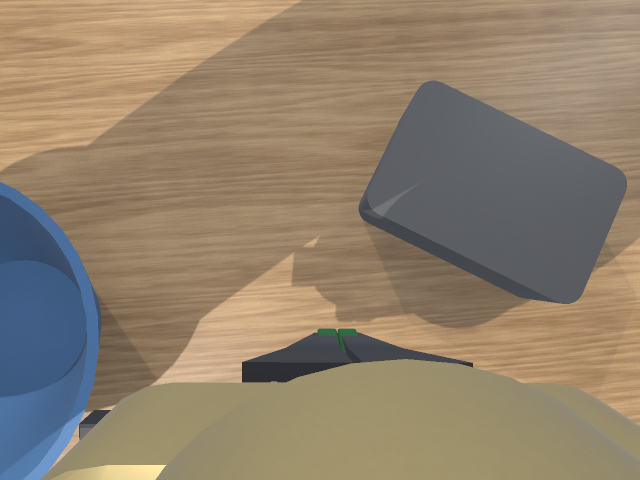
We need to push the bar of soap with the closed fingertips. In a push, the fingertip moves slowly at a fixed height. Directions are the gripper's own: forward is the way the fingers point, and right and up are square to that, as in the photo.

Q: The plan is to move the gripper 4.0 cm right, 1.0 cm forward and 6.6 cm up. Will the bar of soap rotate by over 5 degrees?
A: Yes.

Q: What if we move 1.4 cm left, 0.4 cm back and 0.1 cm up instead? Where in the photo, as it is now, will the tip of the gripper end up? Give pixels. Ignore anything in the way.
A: (301, 341)

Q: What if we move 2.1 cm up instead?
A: (337, 284)

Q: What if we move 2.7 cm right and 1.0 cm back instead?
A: (415, 349)

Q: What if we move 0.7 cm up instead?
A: (337, 321)
